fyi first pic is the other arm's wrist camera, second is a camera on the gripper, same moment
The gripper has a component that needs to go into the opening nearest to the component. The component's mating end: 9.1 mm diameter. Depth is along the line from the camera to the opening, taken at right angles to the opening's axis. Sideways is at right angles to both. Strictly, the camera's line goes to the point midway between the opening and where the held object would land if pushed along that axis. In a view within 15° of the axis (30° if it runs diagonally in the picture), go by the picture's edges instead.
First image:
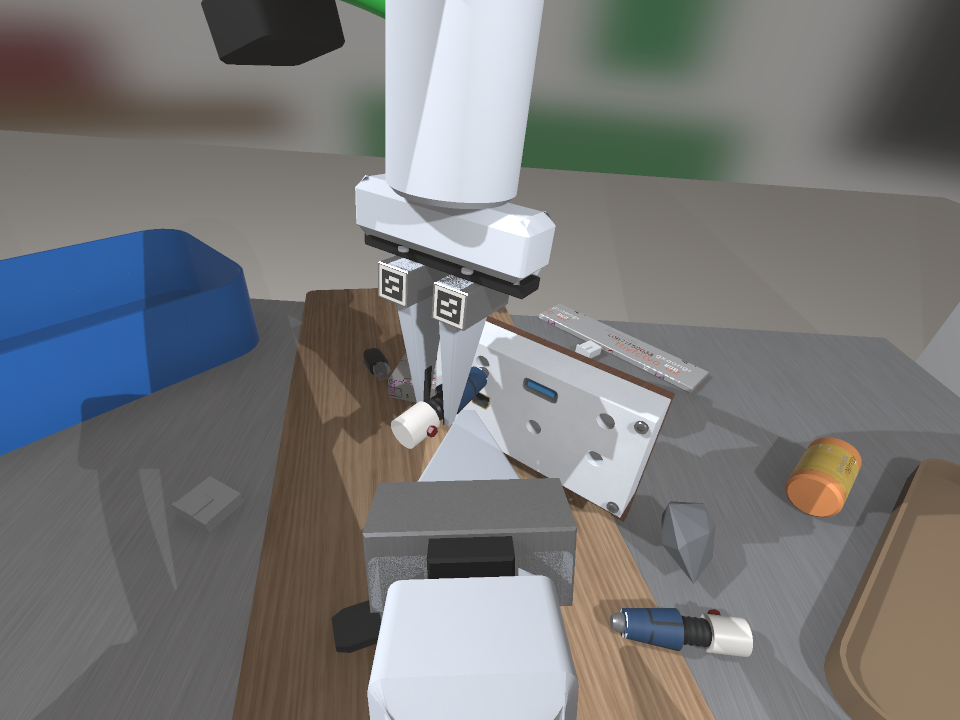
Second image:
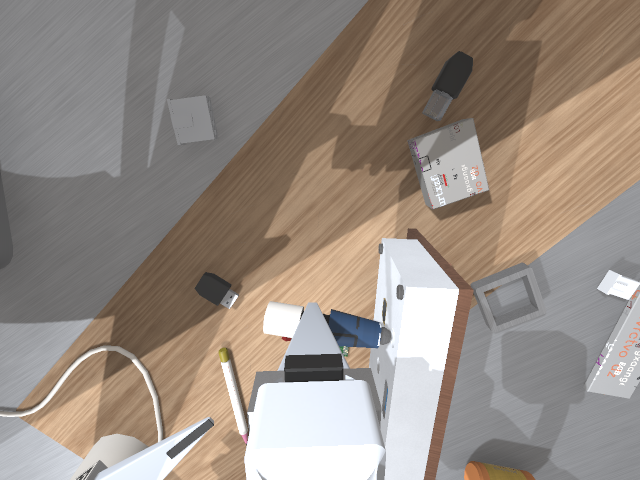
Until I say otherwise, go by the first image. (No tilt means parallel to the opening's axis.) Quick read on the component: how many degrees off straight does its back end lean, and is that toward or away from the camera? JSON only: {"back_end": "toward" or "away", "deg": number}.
{"back_end": "away", "deg": 6}
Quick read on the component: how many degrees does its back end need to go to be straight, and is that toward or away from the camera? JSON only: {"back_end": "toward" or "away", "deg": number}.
{"back_end": "toward", "deg": 6}
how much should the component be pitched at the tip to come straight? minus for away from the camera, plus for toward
-6°
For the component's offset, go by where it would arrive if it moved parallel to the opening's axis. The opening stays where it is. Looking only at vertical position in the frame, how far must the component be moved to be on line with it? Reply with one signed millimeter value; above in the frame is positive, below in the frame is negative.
+5 mm
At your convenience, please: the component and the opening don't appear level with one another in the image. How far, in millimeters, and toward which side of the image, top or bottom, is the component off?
Toward the bottom, 5 mm
